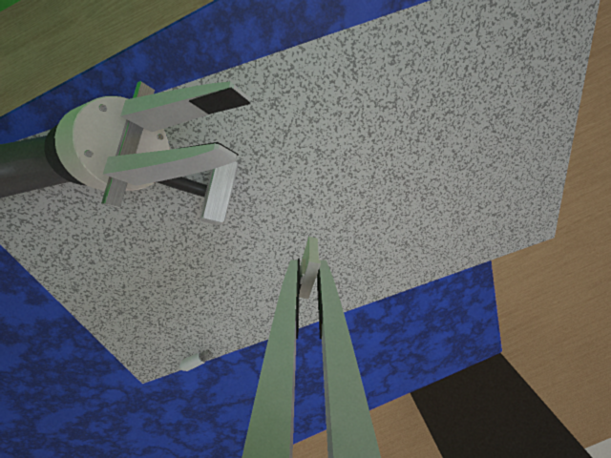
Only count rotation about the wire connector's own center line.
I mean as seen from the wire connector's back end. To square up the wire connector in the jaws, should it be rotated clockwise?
No
